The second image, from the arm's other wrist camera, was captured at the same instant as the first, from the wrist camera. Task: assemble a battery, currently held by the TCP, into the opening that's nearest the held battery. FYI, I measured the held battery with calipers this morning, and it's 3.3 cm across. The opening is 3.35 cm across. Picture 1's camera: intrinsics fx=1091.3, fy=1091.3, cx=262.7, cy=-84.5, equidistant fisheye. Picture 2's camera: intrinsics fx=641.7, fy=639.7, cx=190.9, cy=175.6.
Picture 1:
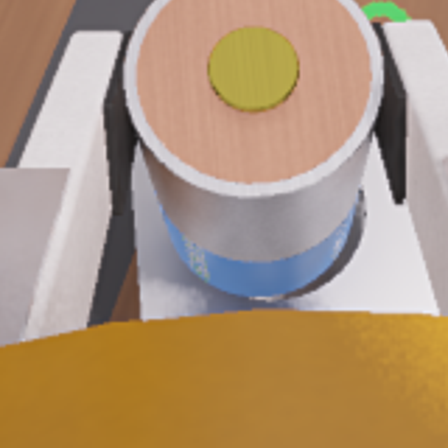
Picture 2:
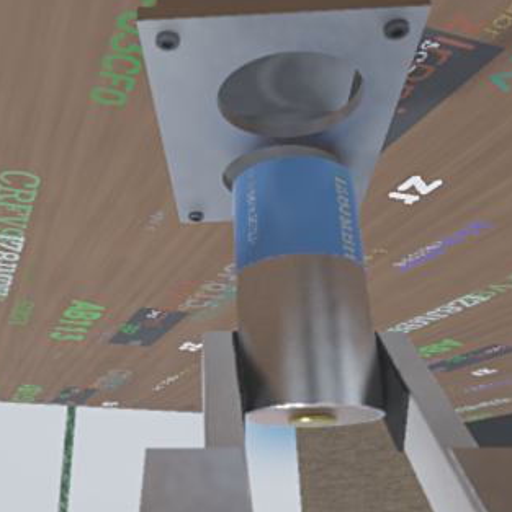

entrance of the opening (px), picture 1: [272, 209]
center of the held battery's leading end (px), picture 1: [258, 206]
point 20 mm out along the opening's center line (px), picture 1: [273, 175]
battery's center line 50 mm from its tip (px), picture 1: [254, 103]
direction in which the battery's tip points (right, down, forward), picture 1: [0.01, 0.52, 0.85]
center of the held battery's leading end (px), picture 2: [292, 185]
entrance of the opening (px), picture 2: [282, 176]
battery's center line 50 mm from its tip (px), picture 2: [308, 369]
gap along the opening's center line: 3.0 mm
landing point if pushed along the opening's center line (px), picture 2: [291, 176]
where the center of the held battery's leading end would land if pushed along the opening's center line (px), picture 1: [258, 211]
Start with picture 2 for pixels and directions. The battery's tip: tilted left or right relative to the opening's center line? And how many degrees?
0 deg
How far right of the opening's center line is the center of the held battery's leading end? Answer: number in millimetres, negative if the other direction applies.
2.6
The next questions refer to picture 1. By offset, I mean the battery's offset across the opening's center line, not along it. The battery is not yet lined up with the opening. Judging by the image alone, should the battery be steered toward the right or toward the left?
Toward the right
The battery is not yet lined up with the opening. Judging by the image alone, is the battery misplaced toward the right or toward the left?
Toward the left
